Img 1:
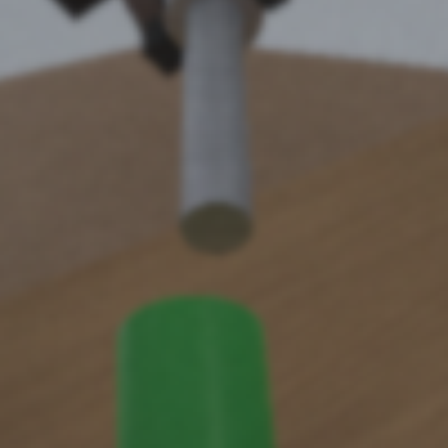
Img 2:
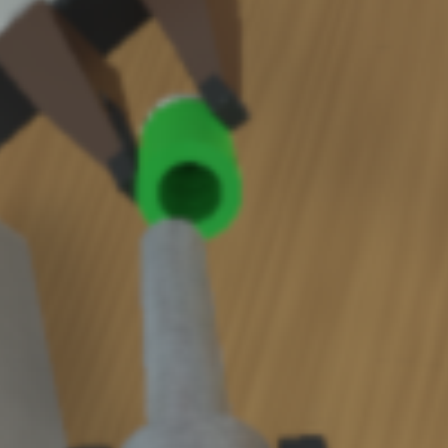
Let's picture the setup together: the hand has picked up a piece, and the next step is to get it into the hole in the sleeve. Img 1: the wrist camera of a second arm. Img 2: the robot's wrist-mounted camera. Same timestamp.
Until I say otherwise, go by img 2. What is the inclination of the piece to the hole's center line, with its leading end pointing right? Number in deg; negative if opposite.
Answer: -1.8
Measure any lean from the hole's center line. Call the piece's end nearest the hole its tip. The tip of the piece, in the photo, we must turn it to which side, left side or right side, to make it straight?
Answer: right
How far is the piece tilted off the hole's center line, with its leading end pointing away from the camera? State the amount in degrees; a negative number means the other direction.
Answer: -6.0
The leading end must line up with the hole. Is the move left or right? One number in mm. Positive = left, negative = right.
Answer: -3.3
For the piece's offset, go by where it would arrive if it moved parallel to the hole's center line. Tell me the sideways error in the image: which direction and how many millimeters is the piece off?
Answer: Left, 3.3 mm
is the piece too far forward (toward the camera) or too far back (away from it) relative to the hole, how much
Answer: too far back, 2.8 mm
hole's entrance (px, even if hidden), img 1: (191, 339)
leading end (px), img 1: (216, 228)
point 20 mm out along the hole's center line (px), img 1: (185, 221)
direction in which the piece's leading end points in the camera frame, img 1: [0.05, 0.65, -0.76]
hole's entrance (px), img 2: (189, 193)
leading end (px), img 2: (172, 247)
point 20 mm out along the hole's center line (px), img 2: (192, 233)
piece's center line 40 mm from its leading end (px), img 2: (186, 394)
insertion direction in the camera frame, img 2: [-0.10, -0.27, 0.96]
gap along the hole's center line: 18.7 mm
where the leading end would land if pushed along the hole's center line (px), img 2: (171, 208)
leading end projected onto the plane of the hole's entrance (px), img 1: (224, 338)
